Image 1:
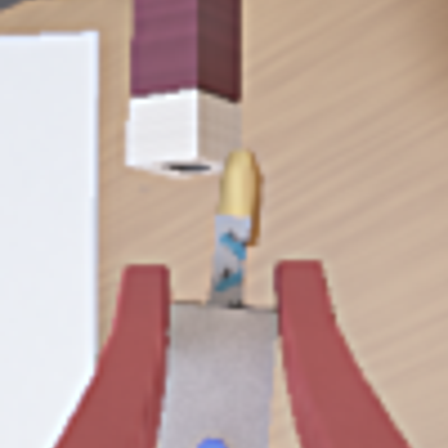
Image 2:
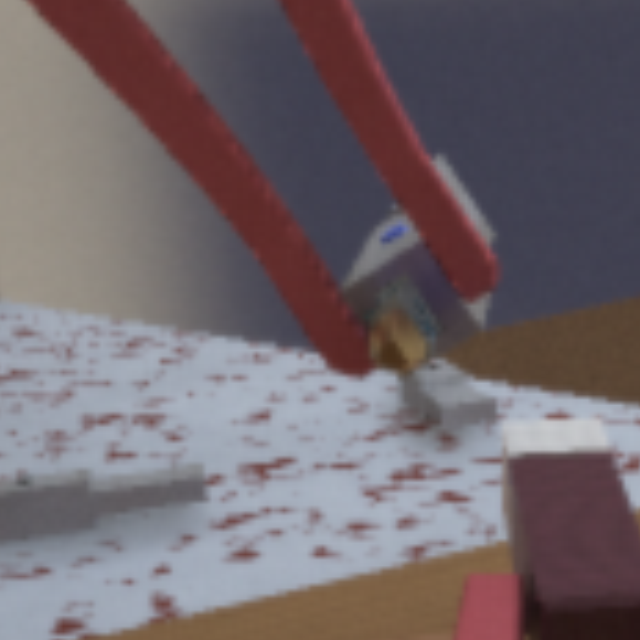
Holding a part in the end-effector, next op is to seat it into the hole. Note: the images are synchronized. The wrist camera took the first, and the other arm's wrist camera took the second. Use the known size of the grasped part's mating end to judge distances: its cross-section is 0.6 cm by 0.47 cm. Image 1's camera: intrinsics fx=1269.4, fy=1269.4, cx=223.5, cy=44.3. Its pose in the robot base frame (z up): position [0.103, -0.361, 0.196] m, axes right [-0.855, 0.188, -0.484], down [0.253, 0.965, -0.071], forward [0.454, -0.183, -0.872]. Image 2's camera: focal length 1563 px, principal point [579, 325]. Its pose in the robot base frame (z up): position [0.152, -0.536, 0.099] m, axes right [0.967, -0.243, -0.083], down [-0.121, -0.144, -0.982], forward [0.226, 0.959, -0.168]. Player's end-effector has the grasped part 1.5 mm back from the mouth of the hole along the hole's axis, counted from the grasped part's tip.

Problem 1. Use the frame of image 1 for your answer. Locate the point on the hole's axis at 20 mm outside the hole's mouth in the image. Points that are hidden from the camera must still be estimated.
[182, 327]
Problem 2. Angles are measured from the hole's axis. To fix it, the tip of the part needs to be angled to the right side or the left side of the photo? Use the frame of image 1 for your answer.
It needs to be angled to the left side.
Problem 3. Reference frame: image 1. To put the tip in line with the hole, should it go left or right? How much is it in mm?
Left, 6.4 mm
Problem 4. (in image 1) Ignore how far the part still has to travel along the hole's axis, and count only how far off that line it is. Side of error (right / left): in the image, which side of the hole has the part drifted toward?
Right
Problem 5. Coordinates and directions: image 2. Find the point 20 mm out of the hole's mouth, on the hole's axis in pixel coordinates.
[531, 396]
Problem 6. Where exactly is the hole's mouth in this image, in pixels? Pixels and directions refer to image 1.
[185, 167]
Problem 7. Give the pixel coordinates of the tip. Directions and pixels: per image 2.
[393, 355]
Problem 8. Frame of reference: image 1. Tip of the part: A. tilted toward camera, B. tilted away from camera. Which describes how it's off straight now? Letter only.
A
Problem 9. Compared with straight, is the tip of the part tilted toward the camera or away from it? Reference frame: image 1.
The tip is tilted 7° toward the camera.
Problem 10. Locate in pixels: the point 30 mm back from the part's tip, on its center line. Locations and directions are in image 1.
[215, 425]
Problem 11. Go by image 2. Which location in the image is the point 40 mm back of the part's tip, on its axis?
[429, 263]
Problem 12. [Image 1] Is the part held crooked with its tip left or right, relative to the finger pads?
Right
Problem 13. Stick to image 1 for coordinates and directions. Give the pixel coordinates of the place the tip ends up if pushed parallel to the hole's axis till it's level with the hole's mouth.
[238, 137]
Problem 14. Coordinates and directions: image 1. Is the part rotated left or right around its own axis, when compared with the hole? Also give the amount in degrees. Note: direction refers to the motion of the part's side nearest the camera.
Right, 33 deg
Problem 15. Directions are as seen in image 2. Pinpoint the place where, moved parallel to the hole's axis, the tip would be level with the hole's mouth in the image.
[394, 360]
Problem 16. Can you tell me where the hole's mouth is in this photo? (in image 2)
[550, 465]
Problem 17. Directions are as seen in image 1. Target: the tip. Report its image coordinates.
[238, 150]
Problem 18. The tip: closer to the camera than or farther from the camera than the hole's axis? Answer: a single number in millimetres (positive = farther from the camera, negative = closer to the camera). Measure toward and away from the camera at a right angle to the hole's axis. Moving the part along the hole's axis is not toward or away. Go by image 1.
-19.6
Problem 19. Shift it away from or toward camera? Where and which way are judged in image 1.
Away
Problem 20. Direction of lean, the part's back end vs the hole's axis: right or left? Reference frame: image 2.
Right
